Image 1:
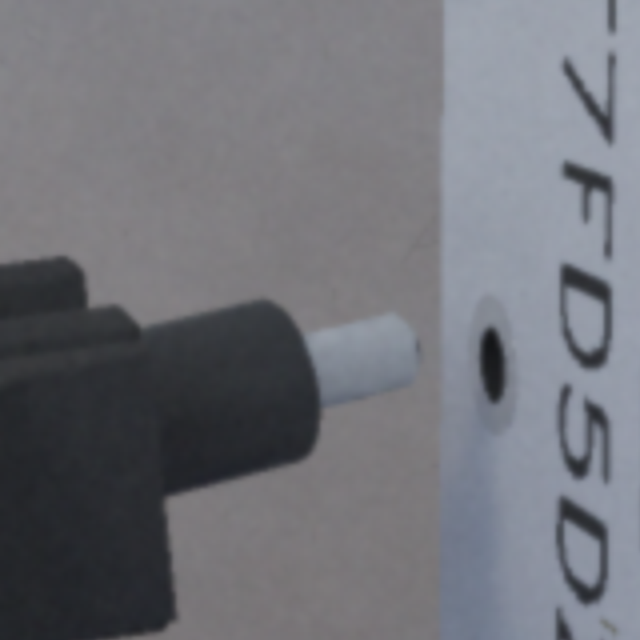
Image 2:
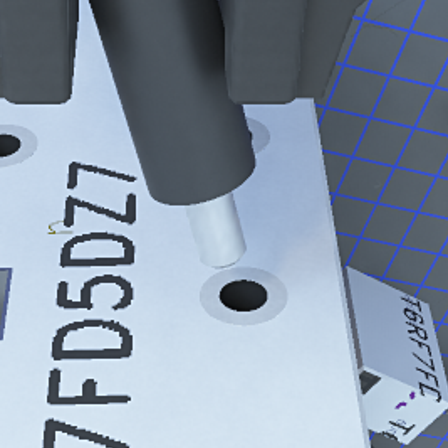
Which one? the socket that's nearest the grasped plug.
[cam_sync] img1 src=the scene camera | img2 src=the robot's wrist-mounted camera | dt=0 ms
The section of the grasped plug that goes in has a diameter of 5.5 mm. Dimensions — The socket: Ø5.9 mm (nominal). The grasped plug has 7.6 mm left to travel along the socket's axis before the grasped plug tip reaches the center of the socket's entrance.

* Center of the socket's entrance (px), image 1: (492, 365)
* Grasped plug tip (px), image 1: (407, 348)
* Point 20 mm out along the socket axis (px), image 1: (235, 381)
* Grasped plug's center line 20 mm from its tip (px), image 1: (167, 408)
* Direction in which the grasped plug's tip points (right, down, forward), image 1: [0.86, -0.18, 0.47]
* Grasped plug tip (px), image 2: (224, 258)
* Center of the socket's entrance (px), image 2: (243, 295)
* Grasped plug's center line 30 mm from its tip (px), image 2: (154, 3)
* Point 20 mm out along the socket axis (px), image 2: (247, 153)
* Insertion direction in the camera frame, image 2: [0.05, 0.65, 0.76]
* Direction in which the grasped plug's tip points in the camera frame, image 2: [0.28, 0.71, 0.64]
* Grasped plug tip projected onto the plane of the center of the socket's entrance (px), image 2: (224, 308)
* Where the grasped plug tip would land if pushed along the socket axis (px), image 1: (504, 342)
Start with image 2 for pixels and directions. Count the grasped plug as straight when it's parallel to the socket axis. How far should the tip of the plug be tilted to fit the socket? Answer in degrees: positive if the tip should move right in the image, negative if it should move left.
-14°
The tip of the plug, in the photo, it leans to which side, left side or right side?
right
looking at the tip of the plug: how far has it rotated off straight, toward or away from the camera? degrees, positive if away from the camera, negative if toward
-6°
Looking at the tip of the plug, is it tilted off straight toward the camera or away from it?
Toward
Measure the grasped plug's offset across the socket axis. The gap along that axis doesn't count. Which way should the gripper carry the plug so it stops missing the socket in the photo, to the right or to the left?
It should carry it to the right.
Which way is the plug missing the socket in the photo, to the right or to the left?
It's missing it to the left.
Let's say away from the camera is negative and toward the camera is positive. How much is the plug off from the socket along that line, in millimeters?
+2 mm
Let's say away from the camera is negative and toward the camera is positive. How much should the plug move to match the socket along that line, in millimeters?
-2 mm
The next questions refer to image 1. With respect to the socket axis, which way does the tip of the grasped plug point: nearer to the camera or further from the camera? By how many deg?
Further, 12°
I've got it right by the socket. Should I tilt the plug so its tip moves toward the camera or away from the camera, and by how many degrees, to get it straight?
Tip toward the camera, 12°
